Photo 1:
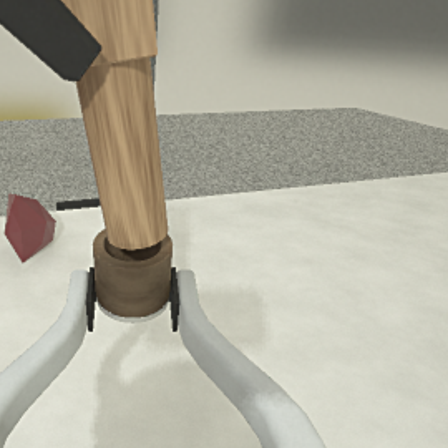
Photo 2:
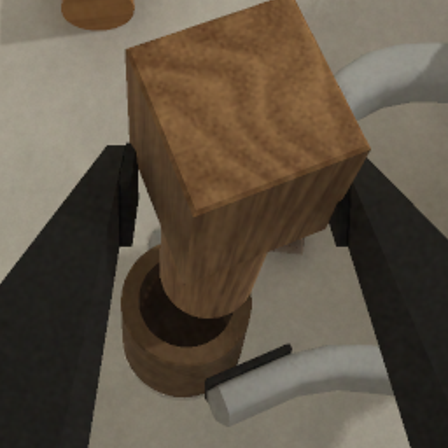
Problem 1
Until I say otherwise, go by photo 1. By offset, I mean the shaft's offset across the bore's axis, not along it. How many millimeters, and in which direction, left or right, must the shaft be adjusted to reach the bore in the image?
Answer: 1.5 mm, left
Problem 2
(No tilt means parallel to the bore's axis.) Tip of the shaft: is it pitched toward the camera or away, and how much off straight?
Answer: Toward, 3°
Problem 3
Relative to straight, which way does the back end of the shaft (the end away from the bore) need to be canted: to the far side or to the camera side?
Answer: Camera side
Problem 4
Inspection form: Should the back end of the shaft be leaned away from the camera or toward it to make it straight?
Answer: The back end should be leaned 3° toward the camera.
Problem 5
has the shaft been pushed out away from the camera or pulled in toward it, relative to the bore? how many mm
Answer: pulled in toward the camera, 4.8 mm
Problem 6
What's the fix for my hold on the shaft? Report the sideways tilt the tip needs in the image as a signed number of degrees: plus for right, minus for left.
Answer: -8°
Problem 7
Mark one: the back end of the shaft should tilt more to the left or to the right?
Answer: right
